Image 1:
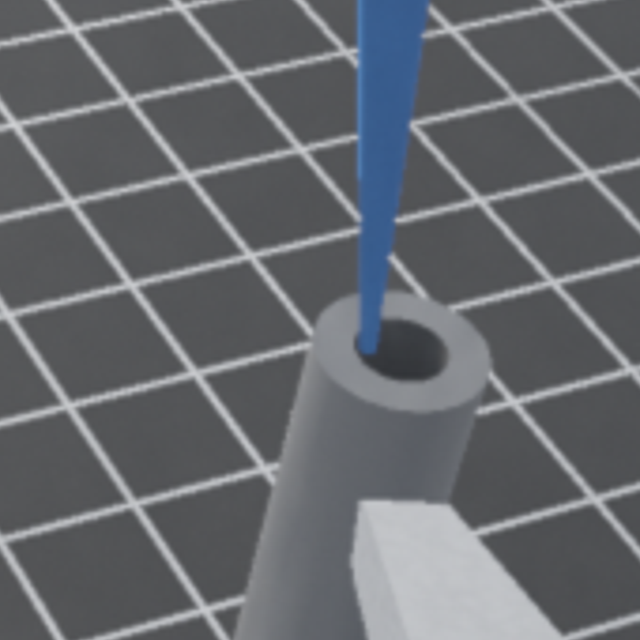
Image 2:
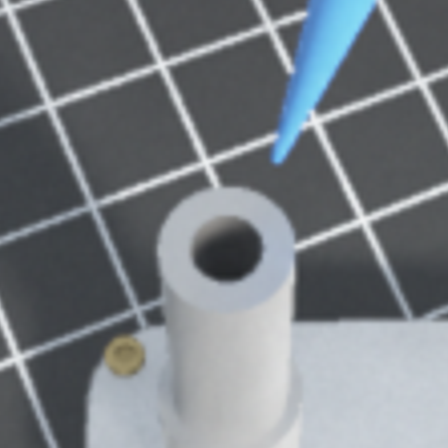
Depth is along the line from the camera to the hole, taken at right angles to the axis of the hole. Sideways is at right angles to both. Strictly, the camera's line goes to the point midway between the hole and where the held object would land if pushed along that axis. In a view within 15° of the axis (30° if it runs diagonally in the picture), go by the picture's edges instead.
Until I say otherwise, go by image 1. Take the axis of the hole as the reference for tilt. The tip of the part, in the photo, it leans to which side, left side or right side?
right
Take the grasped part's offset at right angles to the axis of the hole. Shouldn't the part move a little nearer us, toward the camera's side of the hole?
No
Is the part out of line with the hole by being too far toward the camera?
Yes
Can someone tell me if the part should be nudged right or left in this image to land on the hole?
It should be nudged right.
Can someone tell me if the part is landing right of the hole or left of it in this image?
It's landing left of it.
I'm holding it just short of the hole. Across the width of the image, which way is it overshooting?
To the left.
